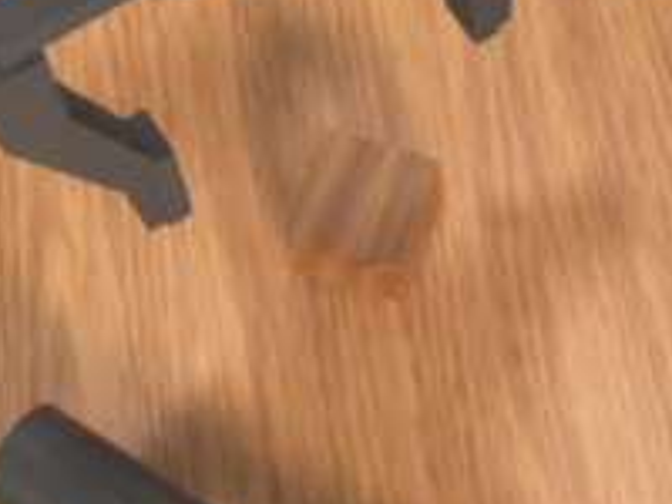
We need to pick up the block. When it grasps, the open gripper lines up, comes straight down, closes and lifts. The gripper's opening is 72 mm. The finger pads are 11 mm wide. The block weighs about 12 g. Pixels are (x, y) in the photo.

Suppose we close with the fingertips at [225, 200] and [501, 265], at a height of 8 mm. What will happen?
It's held firmly, and lifts cleanly.
